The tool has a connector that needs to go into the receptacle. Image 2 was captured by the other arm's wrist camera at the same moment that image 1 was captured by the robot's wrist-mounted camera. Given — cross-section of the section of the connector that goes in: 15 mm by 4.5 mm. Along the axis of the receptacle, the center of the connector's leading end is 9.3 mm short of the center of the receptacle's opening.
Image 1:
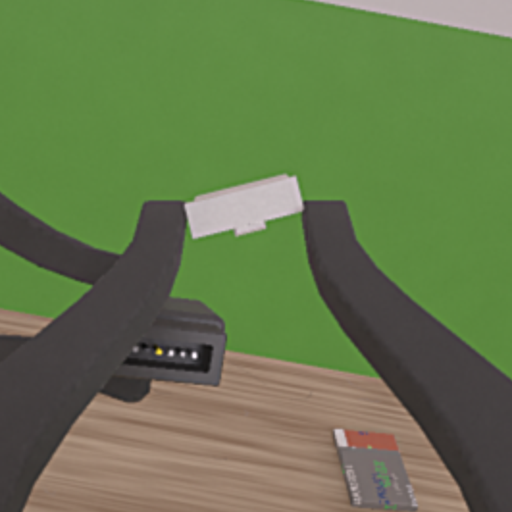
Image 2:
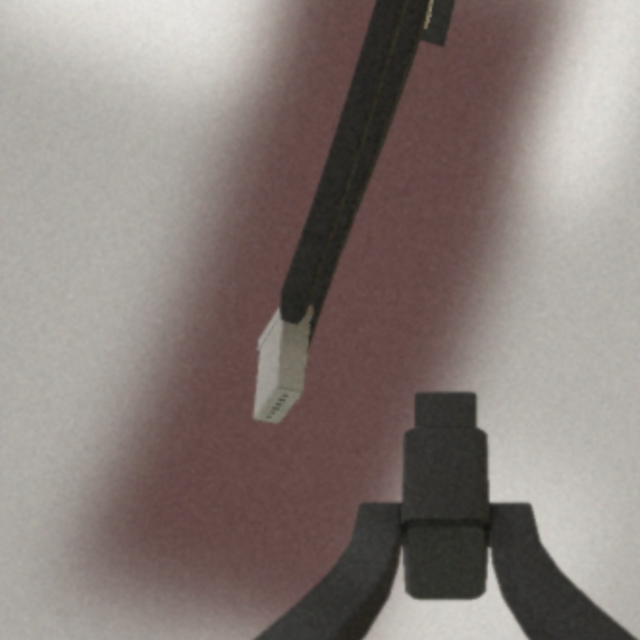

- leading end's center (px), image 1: (244, 199)
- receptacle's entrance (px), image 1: (166, 354)
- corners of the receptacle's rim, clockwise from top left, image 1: (123, 335), (214, 344), (209, 373), (118, 364)
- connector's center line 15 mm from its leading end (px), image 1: (244, 207)
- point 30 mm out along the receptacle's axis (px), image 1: (206, 402)
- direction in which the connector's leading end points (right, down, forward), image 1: [0.02, -0.04, 1.00]
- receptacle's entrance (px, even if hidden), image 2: (445, 429)
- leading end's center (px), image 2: (277, 406)
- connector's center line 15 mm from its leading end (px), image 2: (284, 324)
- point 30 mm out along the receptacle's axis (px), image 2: (445, 287)
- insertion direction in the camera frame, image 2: [0.00, 0.80, -0.59]
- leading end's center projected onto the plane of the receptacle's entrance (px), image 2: (272, 453)
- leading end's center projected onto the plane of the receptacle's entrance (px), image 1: (230, 194)
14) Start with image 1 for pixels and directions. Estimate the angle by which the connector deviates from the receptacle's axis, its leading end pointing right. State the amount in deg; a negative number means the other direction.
+14
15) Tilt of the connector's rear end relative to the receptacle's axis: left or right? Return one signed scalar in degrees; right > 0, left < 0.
-14
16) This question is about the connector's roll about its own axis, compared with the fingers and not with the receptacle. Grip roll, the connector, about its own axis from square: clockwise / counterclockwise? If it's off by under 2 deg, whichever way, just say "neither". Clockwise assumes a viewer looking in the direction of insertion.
counterclockwise
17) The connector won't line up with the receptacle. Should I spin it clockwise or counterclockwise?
Spin it 23° clockwise.
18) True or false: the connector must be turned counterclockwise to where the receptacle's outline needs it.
False
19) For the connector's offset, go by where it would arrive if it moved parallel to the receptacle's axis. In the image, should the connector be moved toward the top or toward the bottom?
Bottom
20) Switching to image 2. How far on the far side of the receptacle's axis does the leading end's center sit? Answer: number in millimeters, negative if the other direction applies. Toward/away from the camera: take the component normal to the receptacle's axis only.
+9.1
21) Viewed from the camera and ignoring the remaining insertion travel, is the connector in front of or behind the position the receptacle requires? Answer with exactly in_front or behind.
behind
